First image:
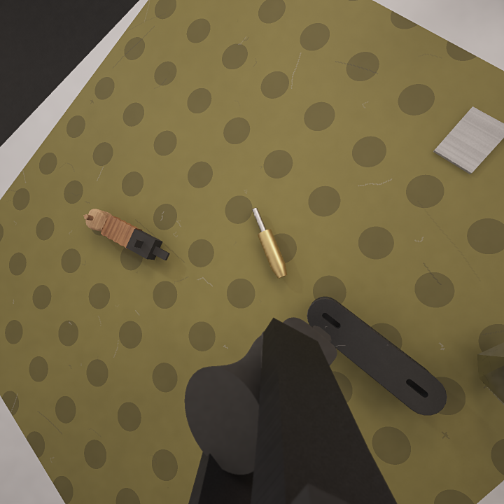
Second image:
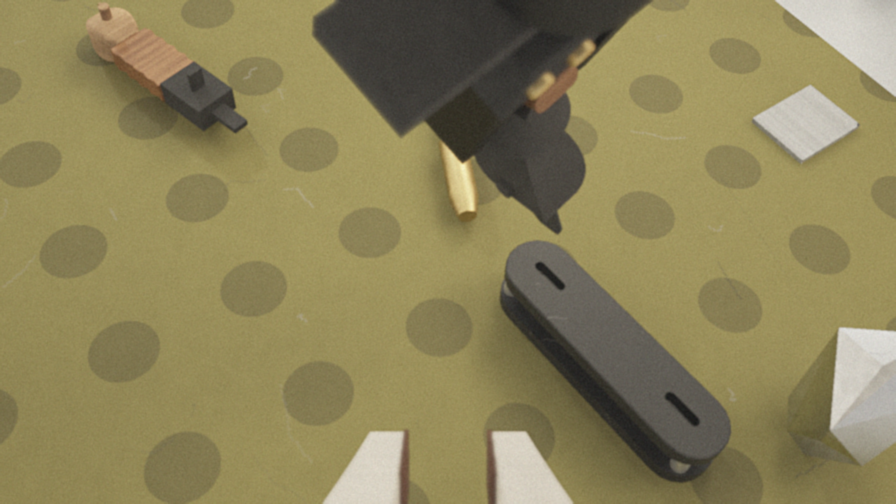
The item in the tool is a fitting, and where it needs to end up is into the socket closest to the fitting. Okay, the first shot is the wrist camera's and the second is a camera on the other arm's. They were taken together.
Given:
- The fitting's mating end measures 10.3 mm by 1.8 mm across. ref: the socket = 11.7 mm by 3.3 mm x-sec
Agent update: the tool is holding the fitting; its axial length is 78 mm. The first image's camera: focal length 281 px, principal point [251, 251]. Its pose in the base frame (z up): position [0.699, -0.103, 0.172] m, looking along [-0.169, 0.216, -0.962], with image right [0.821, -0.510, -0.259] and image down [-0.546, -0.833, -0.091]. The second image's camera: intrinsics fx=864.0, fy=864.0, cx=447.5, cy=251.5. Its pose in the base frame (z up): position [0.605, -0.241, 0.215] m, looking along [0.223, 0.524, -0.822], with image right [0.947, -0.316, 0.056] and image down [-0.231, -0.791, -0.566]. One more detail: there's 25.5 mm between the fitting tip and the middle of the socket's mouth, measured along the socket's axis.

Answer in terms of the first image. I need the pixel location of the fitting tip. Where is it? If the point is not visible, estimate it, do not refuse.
[324, 332]
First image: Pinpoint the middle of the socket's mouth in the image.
[331, 320]
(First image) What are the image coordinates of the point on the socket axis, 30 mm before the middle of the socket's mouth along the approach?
[332, 330]
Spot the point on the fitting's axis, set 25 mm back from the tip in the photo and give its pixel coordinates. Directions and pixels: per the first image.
[304, 349]
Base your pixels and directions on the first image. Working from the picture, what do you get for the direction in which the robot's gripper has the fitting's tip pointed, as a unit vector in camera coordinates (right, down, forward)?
[0.54, -0.03, 0.84]
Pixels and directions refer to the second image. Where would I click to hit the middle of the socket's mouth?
[549, 275]
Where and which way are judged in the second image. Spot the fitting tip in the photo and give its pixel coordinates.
[549, 226]
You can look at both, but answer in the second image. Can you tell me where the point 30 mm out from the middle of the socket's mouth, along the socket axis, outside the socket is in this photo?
[567, 214]
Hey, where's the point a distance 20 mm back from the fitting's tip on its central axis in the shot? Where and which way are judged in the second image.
[536, 183]
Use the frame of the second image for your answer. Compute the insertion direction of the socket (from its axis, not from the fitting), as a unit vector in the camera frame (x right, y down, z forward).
[-0.06, 0.57, 0.82]
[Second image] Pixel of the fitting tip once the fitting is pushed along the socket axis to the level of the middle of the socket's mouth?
[536, 278]
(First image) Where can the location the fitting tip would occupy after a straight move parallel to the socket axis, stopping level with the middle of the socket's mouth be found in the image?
[324, 323]
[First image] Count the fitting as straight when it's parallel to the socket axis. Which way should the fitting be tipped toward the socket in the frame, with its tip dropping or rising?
dropping
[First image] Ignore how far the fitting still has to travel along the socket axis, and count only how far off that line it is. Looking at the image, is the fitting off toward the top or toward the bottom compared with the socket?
It's off toward the bottom of the image.
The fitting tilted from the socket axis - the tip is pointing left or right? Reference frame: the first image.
Right
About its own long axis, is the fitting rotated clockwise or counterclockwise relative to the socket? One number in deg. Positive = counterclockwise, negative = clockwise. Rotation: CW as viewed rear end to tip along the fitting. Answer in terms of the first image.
3
